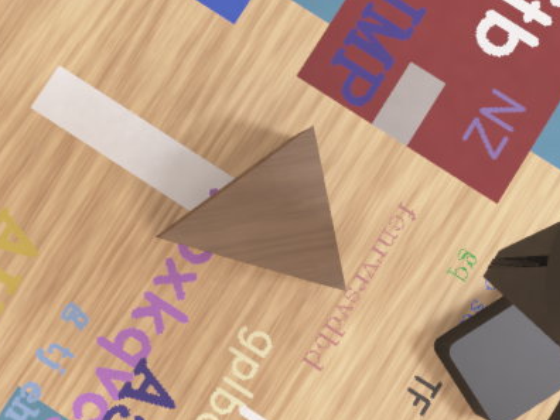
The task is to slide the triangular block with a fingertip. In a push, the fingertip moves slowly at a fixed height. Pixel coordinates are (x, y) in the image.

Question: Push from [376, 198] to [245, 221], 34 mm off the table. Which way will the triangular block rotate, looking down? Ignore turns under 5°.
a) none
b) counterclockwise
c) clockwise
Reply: a
